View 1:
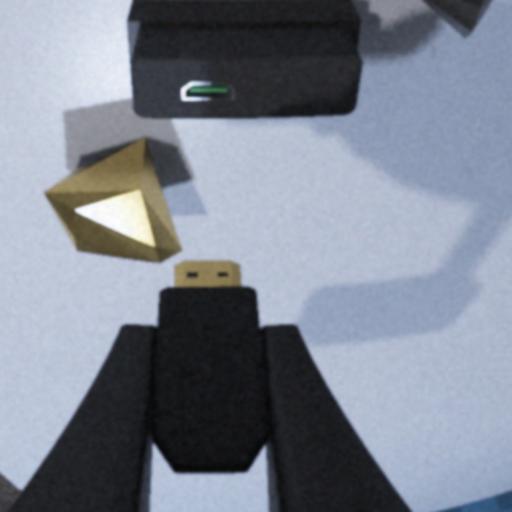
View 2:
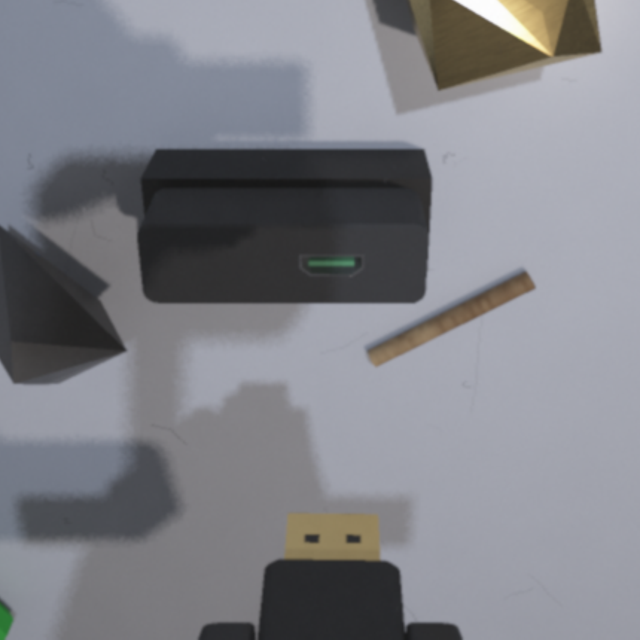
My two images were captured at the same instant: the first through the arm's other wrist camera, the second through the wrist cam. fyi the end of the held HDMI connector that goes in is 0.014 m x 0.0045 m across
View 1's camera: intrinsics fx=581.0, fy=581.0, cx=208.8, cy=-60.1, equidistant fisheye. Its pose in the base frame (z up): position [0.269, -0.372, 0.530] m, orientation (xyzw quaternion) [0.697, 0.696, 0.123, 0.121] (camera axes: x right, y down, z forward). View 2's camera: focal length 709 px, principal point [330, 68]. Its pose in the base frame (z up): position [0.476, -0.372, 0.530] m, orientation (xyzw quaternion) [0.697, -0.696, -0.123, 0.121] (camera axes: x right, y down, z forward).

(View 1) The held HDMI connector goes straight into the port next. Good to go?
Yes. It's lined up and straight, so slide it straight in.
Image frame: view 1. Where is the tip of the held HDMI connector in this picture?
[207, 265]
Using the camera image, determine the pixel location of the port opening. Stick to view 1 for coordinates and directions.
[208, 91]
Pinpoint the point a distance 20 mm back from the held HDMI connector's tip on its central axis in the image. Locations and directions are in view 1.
[208, 343]
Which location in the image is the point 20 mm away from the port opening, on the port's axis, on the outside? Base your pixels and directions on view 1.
[208, 132]
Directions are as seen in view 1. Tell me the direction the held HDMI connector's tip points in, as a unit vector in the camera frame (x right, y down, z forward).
[-0.01, -0.34, 0.94]
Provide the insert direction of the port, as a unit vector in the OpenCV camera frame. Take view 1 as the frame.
[0.00, -0.34, 0.94]
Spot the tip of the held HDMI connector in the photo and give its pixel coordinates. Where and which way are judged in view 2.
[332, 522]
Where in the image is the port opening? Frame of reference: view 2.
[331, 265]
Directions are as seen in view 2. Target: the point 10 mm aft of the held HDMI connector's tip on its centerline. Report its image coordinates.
[332, 588]
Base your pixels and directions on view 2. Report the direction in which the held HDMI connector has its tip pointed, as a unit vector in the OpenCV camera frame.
[0.01, -0.34, 0.94]
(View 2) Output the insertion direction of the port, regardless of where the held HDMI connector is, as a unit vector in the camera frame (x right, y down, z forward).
[0.00, -0.34, 0.94]
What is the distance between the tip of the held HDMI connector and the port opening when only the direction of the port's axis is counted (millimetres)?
66.9
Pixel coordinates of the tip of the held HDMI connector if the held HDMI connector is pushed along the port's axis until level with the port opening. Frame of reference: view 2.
[332, 265]
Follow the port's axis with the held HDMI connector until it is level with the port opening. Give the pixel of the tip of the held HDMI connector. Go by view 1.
[207, 91]
